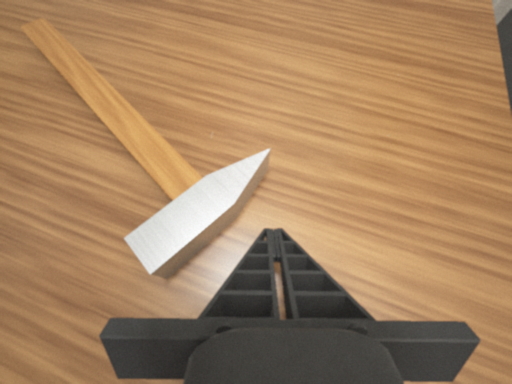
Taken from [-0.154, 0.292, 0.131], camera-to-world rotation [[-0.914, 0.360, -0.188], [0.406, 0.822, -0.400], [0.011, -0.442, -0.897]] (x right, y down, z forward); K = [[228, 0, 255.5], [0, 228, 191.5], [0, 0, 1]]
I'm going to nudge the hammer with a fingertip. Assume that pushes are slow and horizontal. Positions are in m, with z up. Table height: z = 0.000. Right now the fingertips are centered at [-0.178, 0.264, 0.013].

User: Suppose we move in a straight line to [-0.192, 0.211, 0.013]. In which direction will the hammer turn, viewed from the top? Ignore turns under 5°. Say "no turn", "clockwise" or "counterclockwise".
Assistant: counterclockwise
